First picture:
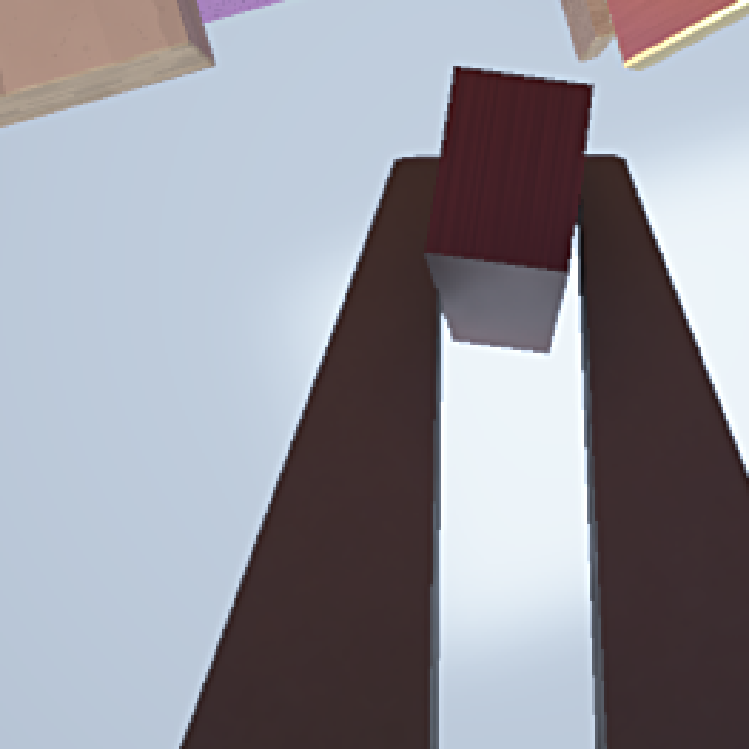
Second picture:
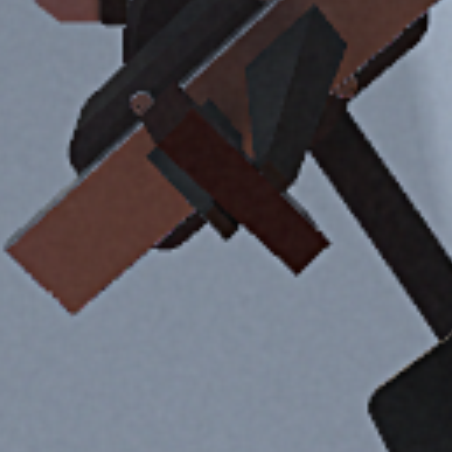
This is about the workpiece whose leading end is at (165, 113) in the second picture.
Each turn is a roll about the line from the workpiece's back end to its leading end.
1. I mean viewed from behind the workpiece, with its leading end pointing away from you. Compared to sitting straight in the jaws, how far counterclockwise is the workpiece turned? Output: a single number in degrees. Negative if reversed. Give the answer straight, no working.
-9
